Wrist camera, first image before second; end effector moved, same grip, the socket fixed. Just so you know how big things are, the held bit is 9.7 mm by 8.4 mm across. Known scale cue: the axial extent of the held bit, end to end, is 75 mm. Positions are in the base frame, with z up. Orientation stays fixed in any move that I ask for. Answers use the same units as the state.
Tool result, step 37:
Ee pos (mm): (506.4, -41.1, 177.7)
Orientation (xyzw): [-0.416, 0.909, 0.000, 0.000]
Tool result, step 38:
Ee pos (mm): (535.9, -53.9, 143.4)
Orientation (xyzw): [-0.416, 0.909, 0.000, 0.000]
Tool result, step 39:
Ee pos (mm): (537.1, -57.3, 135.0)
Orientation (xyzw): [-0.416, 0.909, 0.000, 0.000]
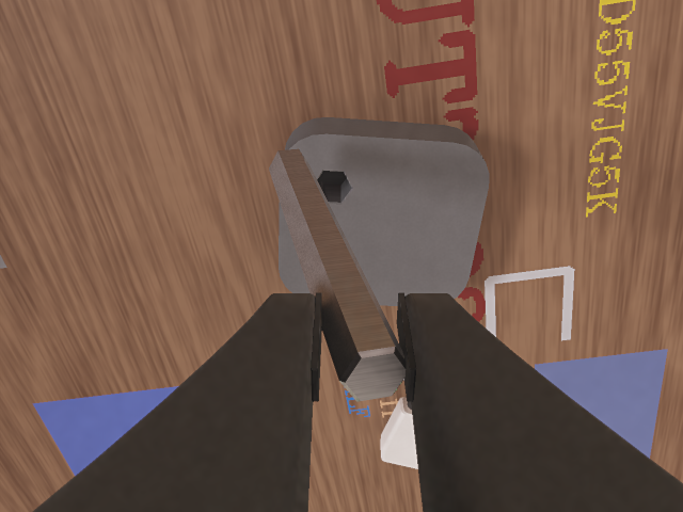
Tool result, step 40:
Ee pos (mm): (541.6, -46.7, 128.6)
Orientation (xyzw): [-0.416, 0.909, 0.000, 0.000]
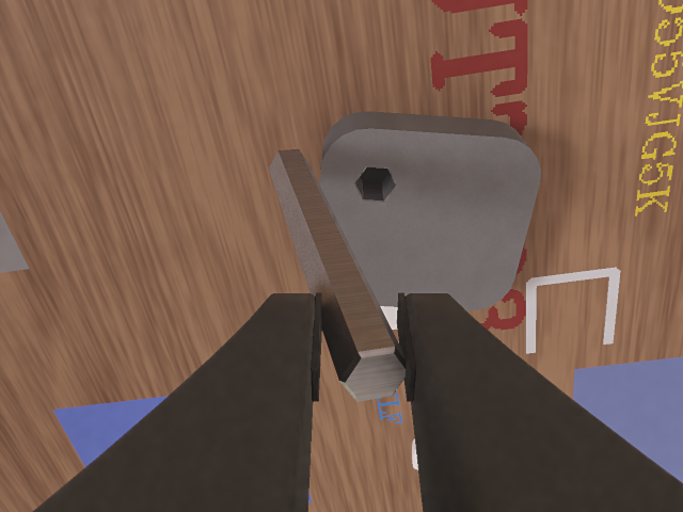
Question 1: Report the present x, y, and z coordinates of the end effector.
(541.6, -46.7, 128.6)
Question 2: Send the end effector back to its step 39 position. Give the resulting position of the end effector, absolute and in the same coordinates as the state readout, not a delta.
(537.1, -57.3, 135.0)
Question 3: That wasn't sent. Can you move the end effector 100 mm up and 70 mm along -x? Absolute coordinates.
(471.6, -46.7, 228.6)
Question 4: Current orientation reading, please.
[-0.416, 0.909, 0.000, 0.000]
